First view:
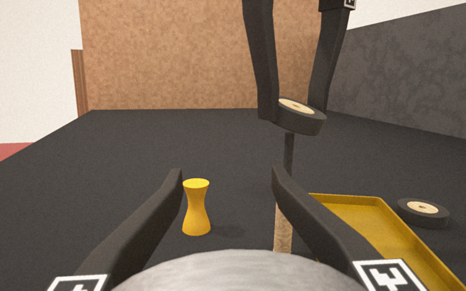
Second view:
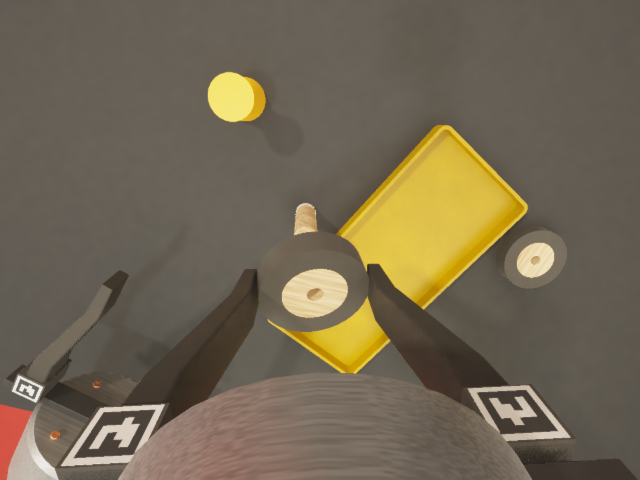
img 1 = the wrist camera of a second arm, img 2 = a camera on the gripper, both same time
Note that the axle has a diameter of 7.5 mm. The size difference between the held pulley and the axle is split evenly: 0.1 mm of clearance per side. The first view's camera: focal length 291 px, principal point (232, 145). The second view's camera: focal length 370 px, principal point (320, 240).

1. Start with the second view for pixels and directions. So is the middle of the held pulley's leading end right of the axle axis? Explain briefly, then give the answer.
Leading end at (310, 273), axle at (306, 271)
Gap along the axis ≈ 8.4 mm
Pushed straight on, it lands at (310, 266)
Its miss has a component of 4.1 px right
Scale that way ≈ 2.0 px/mm
Offset = 4.1 / 2.0 = 2.0 mm
Final answer: Yes
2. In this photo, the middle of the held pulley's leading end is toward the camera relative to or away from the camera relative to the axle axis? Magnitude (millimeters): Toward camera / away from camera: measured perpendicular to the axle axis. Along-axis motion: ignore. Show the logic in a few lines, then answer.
The second view: leading end at (310, 273), axle at (306, 271)
The first view: leading end at (289, 122), axle at (289, 133)
Let g be the gap along the axis, d the offset away from the second view's camera, and s the offset to the right in the second view
s ≈ 2.1 mm
In the second view it looks 0.9 mm out along the axis: 0.41 g + 0.91 d - 0.01 s = 0.9
In the first view it looks 8.8 mm out along the axis: 0.98 g - 0.13 d + 0.14 s = 8.8
Solving: g = 8.3 mm, d = -2.7 mm
Final answer: 2.7 mm toward
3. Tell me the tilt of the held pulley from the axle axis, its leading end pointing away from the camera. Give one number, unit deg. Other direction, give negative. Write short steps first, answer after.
Leading end at (310, 273)
10 mm back along its center line: (313, 288)
If it were straight, that would be at (310, 282)
The difference has a component of 5.8 px away from the camera
At about 1.98 px/mm, that's 5.8 / 1.98 = 2.9 mm
Its back end leans asin(2.9 / 10) = 17° that way, so its leading end points toward the camera
Final answer: -17
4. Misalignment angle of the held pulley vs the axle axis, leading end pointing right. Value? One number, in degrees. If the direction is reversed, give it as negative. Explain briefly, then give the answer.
Leading end at (310, 273)
10 mm back along its center line: (313, 288)
If it were straight, that would be at (310, 282)
The difference has a component of 3.1 px right
At about 2.2 px/mm, that's 3.1 / 2.2 = 1.4 mm
Its back end leans asin(1.4 / 10) = 8° that way, so its leading end points left
Final answer: -8
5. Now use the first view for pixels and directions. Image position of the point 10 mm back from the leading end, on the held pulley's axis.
(294, 110)
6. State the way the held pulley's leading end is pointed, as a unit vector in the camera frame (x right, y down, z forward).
[-0.30, 0.88, 0.38]
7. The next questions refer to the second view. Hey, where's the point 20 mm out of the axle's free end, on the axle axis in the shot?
(306, 290)
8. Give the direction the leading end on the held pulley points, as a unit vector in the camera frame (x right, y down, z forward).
[-0.18, -0.59, 0.79]
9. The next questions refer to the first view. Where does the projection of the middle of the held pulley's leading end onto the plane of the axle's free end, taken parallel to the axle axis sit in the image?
(289, 132)
